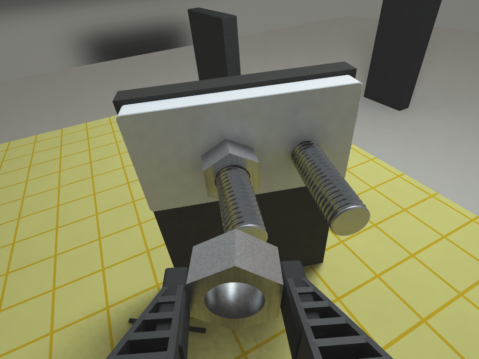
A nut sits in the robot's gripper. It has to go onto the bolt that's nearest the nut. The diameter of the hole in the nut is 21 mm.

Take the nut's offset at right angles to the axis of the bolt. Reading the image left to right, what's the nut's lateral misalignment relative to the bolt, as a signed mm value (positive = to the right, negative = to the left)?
-6.8 mm

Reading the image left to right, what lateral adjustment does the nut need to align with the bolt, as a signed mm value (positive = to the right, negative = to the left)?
+6.8 mm

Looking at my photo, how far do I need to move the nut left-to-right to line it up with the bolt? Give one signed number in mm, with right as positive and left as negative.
+6.8 mm

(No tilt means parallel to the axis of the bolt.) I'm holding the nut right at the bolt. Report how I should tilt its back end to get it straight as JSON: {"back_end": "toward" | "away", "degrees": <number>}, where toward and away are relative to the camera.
{"back_end": "away", "degrees": 5}

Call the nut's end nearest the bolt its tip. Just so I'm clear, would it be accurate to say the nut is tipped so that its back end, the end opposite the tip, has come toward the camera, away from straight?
Yes

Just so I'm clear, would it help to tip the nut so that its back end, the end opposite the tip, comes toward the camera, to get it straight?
No

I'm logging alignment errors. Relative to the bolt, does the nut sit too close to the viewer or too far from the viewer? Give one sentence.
It sits too close to the viewer.

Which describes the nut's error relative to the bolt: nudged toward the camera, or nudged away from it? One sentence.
It's nudged toward the camera.

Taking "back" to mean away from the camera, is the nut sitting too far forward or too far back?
too far forward

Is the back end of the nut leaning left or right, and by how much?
Left, 9°
